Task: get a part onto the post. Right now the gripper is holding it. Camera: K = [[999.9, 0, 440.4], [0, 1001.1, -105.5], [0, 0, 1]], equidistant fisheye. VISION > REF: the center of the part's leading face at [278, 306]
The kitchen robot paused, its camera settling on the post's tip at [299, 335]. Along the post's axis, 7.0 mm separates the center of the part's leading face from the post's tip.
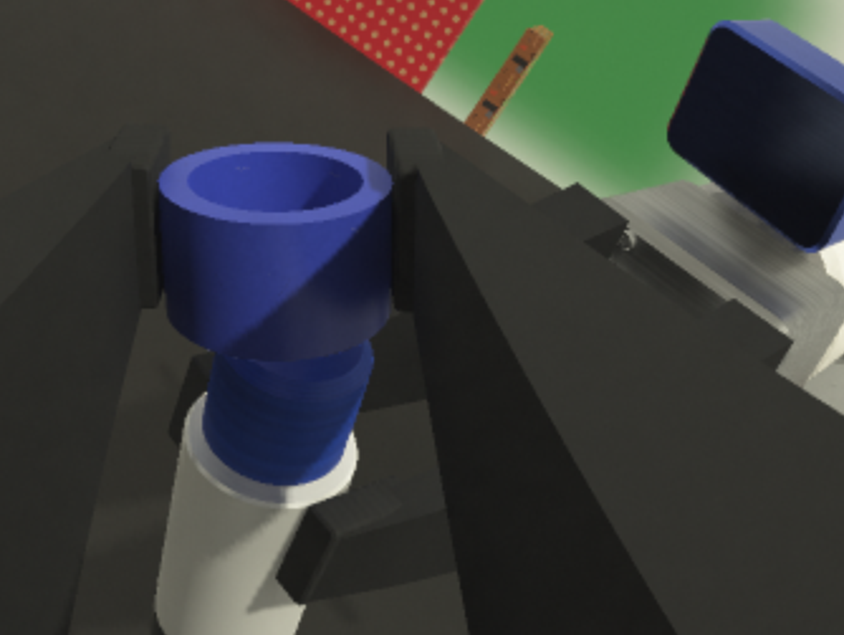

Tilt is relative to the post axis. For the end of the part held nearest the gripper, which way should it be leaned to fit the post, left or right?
right
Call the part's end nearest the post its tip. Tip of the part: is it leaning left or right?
Right.
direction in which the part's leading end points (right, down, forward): [-0.03, 1.00, 0.07]
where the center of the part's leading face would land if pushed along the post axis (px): [269, 342]
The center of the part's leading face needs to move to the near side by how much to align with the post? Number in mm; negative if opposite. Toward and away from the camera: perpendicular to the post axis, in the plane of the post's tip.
-3.1
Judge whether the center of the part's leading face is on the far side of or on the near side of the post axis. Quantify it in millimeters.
near side, 3.1 mm
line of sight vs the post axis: 47.4°
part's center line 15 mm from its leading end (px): [275, 205]
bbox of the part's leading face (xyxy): [166, 260, 390, 362]
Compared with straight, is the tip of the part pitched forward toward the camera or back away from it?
The tip is pitched forward toward the camera.
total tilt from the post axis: 18.5°
